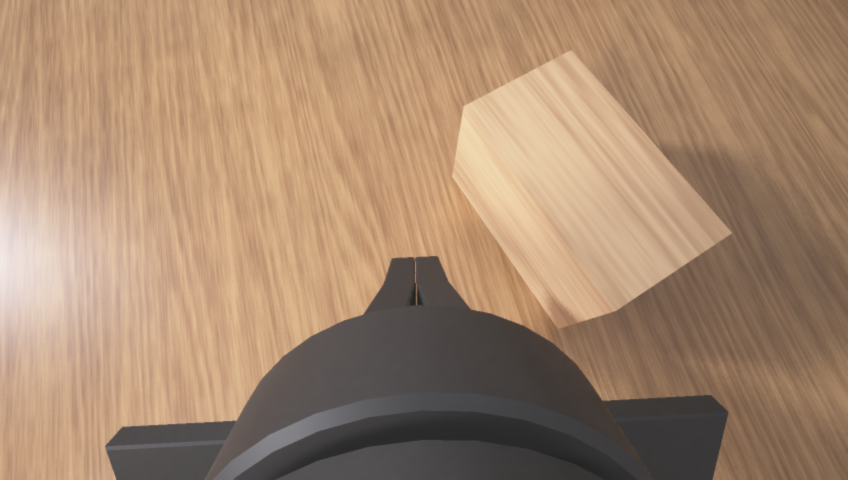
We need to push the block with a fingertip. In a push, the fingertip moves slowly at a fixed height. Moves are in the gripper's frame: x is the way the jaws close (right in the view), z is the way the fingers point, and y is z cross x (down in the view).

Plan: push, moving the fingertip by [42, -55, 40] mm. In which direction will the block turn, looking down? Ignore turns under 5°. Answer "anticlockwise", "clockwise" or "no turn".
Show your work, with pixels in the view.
The push goes from [415, 277] to [498, 131].
In the view, it goes mostly up.
The center of mass is at [564, 198]. Projected to the push's height, it's at [571, 190].
The push's line passes left of the center of mass.
Pushing up, left of the center of mass, turns it clockwise.
Answer: clockwise

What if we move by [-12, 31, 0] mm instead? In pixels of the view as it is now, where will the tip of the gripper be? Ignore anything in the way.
[391, 342]

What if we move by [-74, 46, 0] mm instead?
[254, 379]
